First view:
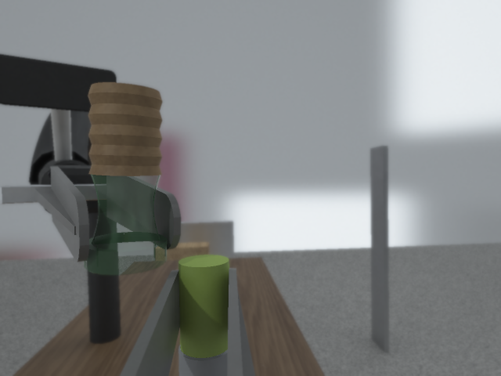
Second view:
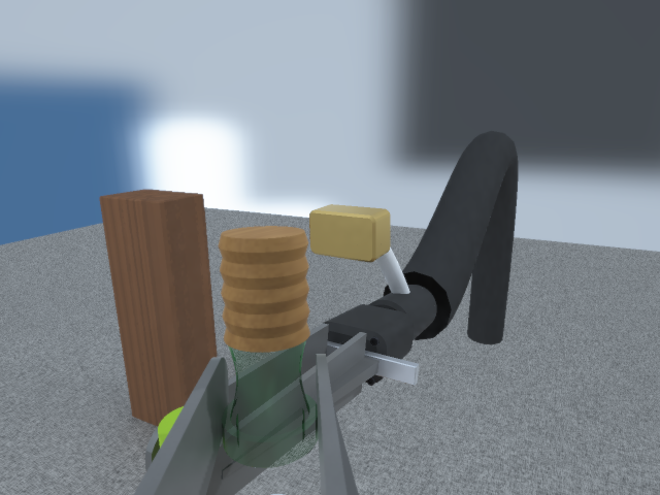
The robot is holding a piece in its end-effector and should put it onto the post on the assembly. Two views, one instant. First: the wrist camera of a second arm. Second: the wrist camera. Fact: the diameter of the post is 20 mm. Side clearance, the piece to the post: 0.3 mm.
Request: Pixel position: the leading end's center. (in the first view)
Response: (127, 261)

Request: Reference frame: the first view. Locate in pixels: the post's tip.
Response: (204, 260)

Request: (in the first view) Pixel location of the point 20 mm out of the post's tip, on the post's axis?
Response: (203, 210)

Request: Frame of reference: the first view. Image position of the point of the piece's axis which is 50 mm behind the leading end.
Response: (126, 128)

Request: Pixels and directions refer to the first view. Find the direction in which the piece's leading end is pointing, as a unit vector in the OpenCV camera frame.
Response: [-0.03, 1.00, 0.09]

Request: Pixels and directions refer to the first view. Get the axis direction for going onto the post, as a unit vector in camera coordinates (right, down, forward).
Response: [0.01, 1.00, 0.03]

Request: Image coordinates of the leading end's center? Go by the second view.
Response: (271, 435)

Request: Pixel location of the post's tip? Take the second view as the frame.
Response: (190, 422)

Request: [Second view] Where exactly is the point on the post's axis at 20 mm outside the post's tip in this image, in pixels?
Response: (184, 368)

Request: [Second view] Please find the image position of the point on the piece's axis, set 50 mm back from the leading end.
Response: (265, 279)

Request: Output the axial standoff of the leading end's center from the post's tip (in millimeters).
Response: 1.7 mm

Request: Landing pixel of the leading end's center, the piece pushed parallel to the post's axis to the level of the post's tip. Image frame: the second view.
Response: (271, 440)

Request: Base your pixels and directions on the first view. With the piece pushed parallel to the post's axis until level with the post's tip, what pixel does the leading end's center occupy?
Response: (127, 266)

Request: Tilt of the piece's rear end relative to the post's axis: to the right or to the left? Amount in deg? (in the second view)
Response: Right, 1°

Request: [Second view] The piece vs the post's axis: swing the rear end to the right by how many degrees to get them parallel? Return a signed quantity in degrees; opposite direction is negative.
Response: -1

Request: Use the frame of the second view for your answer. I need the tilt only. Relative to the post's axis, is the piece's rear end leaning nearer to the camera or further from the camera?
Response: Further

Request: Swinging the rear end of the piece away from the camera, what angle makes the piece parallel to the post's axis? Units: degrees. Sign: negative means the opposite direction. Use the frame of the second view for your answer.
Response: -5

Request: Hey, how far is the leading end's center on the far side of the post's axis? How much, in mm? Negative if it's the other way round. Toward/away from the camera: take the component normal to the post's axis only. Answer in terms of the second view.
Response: -15.5

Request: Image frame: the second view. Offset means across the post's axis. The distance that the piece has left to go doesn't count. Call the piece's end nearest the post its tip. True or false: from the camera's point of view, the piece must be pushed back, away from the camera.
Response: True
